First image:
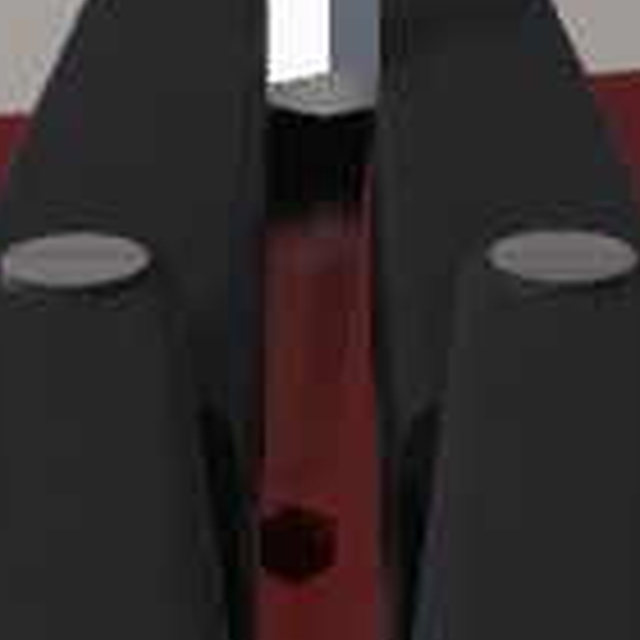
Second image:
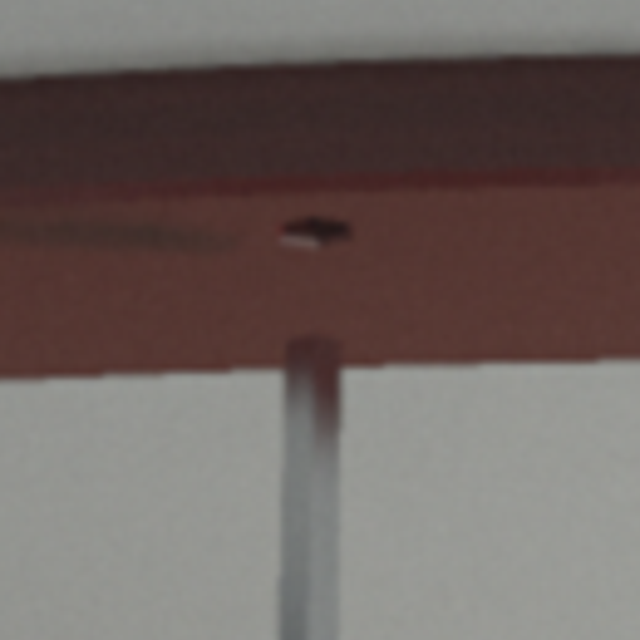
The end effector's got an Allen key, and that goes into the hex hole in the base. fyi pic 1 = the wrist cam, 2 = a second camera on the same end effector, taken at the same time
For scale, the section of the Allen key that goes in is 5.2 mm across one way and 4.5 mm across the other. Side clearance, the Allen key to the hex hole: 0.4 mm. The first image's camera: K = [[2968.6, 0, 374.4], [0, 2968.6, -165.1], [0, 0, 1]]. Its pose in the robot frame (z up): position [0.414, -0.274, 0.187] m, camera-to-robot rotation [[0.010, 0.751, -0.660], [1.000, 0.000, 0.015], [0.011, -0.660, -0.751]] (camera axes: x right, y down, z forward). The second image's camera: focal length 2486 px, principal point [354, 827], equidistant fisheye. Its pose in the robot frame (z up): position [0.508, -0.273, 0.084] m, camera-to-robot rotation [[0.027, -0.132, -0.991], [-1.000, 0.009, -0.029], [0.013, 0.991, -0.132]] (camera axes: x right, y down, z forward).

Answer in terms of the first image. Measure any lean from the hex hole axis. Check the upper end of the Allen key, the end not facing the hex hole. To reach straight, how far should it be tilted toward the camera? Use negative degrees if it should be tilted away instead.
-15.5°

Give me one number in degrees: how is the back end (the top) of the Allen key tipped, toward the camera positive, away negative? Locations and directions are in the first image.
+15.5°

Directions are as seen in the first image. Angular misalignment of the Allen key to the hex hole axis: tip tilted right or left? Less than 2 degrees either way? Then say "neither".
neither

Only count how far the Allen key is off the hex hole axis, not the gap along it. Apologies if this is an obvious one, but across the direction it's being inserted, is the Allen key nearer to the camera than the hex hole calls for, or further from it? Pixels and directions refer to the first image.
further

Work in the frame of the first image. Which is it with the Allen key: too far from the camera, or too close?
Too far from the camera, 1.3 mm.
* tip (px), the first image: [297, 449]
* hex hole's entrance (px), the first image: [296, 540]
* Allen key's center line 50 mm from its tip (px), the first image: [314, 190]
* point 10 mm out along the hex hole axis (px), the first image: [295, 463]
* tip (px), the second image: [313, 348]
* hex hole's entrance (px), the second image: [313, 232]
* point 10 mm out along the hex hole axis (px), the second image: [315, 349]
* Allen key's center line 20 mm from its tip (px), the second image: [309, 566]
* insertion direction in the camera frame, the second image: [-0.01, -0.99, 0.13]
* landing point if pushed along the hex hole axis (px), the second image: [312, 238]
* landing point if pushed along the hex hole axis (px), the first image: [298, 522]

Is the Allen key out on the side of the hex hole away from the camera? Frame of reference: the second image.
Yes
